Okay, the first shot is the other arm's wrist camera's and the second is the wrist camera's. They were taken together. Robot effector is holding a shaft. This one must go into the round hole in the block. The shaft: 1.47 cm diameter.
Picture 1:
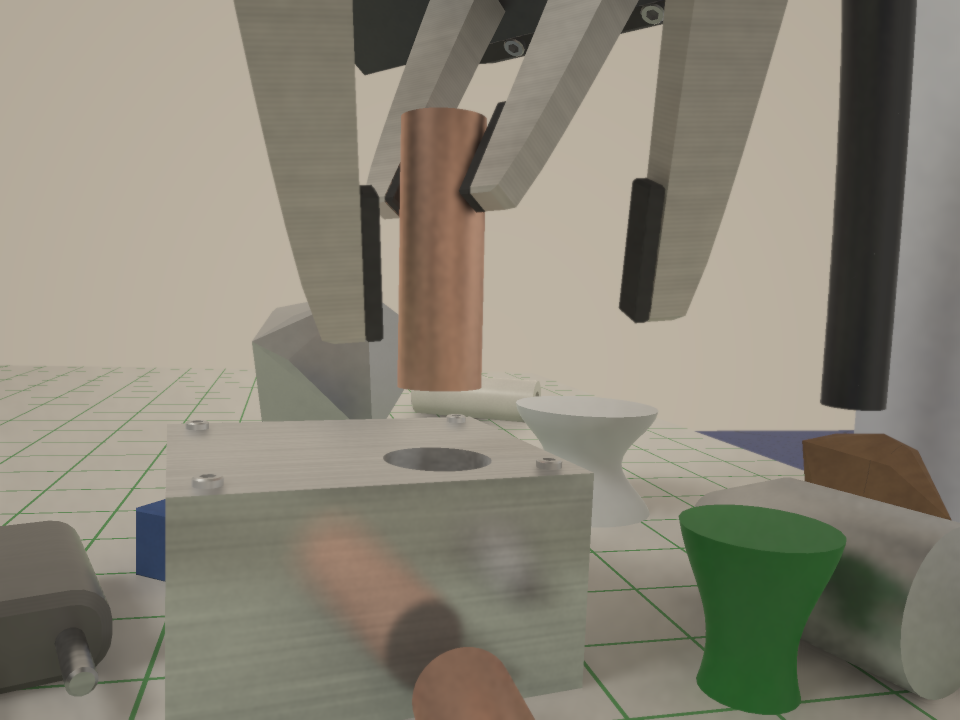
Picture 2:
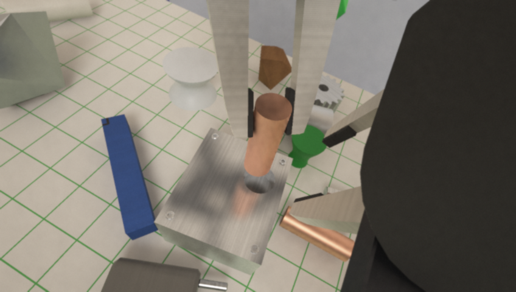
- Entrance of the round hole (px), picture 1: (437, 458)
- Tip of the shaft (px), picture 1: (439, 386)
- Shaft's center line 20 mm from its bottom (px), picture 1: (441, 272)
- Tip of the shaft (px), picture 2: (257, 164)
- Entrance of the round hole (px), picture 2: (259, 178)
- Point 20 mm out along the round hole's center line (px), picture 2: (266, 161)
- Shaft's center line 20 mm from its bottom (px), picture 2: (263, 143)
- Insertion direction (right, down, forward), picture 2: [-0.17, 0.56, 0.81]
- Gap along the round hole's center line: 12 mm
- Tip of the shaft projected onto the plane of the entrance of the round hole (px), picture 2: (254, 174)
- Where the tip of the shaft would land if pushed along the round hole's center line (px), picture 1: (437, 453)

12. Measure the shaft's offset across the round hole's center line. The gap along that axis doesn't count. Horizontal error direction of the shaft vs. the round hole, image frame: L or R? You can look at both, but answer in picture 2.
L

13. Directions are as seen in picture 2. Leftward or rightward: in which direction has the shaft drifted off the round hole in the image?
Leftward

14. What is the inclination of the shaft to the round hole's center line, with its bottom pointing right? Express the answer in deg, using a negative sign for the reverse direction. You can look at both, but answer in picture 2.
+1.4

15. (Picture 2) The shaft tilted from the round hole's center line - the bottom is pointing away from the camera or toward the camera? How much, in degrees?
0.6° away

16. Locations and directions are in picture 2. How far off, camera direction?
1 mm too far from the camera.

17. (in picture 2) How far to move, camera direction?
1 mm toward the camera.
